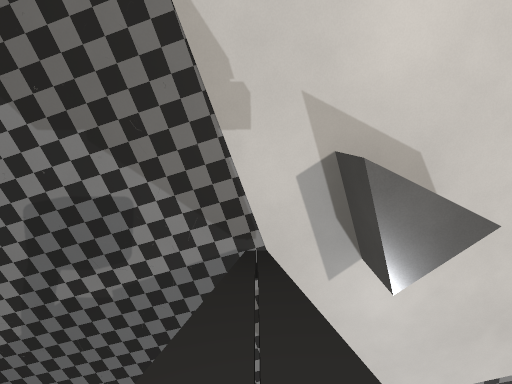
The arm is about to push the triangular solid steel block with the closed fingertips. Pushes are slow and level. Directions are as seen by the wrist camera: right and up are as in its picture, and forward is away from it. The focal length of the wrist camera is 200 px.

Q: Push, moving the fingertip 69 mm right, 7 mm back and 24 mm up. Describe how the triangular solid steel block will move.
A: It slides along with almost no turn.

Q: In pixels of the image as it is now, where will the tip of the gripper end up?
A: (376, 216)

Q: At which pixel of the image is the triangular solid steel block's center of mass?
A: (397, 217)

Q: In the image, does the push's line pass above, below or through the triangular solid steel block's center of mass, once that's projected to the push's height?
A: Through it
